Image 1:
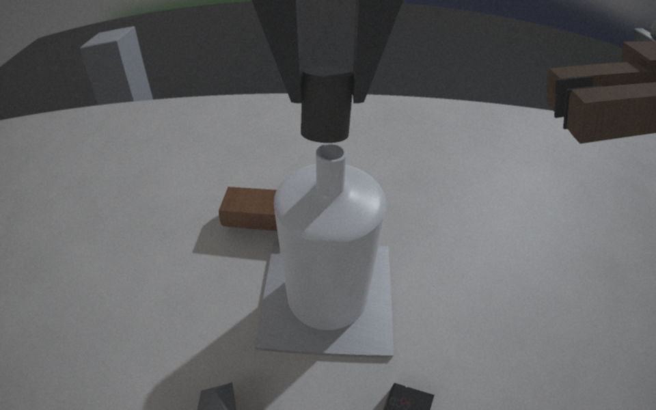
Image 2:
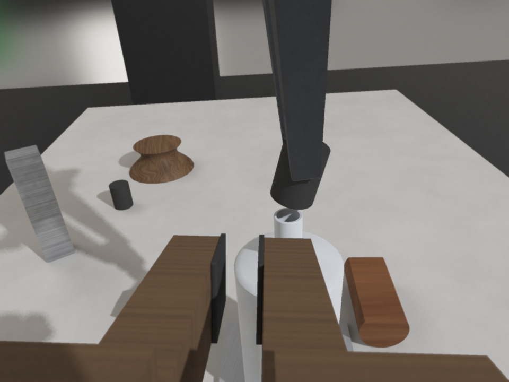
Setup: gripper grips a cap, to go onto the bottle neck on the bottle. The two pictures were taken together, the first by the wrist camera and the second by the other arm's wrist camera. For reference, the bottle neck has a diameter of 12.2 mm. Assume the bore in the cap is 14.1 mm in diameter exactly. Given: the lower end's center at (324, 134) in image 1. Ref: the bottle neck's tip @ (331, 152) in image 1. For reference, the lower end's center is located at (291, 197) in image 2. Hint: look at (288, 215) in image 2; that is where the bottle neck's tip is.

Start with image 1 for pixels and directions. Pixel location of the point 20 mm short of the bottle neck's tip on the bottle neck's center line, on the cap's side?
(332, 108)

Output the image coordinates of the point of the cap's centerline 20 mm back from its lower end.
(327, 83)

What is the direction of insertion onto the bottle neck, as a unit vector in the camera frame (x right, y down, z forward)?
[-0.01, 0.70, 0.72]

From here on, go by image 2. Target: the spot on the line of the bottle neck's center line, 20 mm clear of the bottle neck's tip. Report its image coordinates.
(287, 173)

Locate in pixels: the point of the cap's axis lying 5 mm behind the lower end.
(294, 187)

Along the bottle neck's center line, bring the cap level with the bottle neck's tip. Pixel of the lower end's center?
(291, 211)

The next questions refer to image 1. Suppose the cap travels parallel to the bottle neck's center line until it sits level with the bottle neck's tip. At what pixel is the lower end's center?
(324, 149)

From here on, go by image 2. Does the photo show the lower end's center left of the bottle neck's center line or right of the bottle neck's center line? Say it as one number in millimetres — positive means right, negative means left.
1

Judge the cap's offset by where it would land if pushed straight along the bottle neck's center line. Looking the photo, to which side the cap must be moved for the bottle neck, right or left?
Left

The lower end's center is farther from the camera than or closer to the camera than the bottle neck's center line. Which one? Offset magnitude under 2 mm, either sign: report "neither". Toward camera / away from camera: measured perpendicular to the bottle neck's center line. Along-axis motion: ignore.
Farther

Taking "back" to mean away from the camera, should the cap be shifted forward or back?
forward

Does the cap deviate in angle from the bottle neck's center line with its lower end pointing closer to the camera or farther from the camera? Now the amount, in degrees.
Farther, 1 deg

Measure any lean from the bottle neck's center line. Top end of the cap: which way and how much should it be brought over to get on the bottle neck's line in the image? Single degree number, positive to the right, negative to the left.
-14°

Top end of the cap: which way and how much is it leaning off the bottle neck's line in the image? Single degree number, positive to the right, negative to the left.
14°

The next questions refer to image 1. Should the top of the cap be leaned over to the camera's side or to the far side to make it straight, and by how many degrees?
To the camera's side, 14 degrees.

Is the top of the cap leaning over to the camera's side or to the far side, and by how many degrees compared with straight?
To the far side, 14 degrees.

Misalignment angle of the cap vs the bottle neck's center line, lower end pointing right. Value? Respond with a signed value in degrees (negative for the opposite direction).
-3

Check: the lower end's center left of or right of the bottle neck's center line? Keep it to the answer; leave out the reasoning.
Left
